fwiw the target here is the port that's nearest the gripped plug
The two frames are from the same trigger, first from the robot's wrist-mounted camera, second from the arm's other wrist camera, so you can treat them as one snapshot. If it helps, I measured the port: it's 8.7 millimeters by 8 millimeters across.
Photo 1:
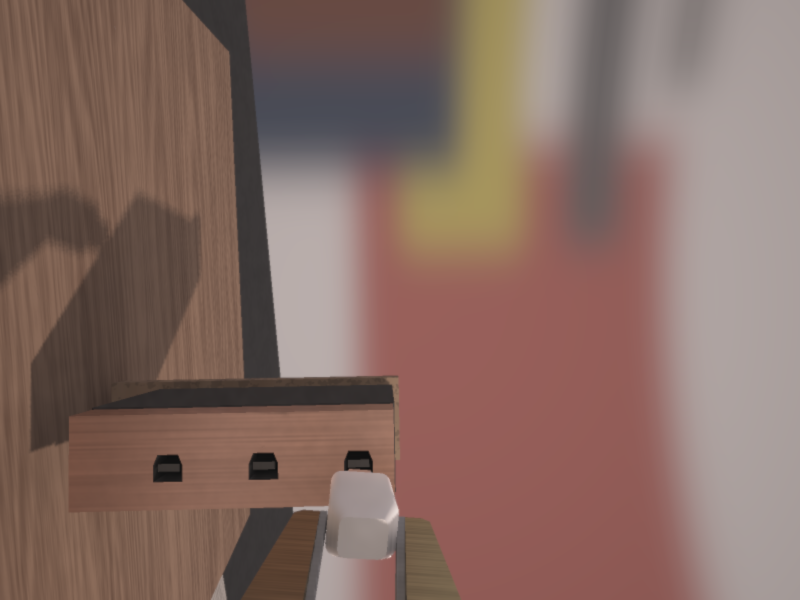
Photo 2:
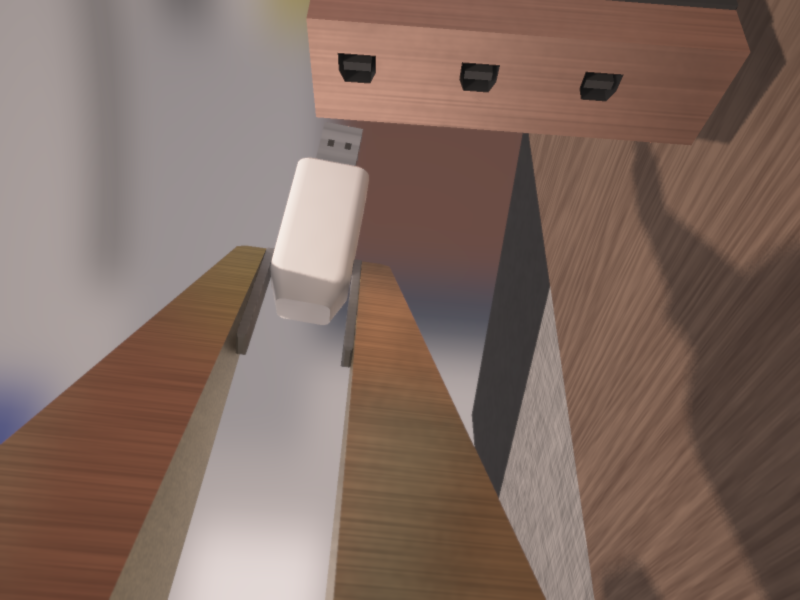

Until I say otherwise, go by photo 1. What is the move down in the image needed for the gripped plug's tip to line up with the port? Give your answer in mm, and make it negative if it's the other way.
-0.2
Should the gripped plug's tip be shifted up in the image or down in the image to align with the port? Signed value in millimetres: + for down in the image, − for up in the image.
-0.2
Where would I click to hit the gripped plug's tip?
[358, 483]
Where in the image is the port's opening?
[358, 464]
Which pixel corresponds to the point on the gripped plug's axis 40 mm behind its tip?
[362, 533]
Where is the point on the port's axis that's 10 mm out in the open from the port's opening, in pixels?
[356, 472]
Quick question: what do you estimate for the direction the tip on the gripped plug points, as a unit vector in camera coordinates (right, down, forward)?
[-0.09, 0.05, 0.99]
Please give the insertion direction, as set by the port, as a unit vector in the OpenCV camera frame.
[-0.03, 0.04, 1.00]
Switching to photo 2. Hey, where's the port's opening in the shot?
[357, 68]
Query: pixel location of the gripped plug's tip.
[343, 136]
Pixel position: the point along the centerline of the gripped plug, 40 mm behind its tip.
[306, 297]
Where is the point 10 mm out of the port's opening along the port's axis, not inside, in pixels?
[353, 99]
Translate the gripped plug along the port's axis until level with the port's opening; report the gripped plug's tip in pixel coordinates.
[353, 67]
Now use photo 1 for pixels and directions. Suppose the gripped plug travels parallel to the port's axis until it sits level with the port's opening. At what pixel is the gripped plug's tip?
[361, 464]
